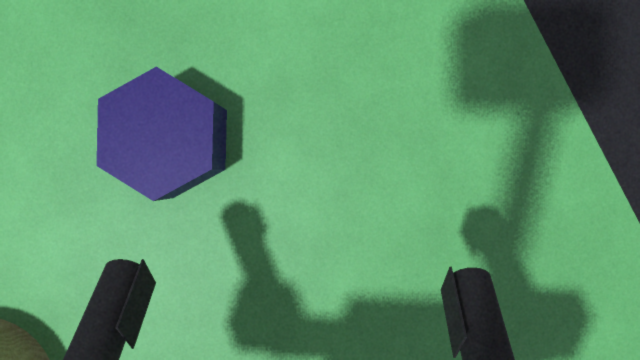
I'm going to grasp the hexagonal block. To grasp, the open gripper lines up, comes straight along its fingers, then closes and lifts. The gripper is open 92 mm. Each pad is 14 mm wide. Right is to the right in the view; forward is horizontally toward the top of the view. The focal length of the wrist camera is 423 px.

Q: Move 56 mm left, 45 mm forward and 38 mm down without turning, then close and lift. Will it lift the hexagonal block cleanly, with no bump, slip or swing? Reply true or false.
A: true

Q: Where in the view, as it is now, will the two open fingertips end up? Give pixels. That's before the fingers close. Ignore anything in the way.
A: (54, 139) and (279, 143)

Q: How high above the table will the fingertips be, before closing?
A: 21 mm

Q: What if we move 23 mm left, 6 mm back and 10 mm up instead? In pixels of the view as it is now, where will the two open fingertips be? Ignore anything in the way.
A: (58, 299) and (372, 307)

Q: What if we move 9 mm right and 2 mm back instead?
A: (178, 277) and (473, 284)
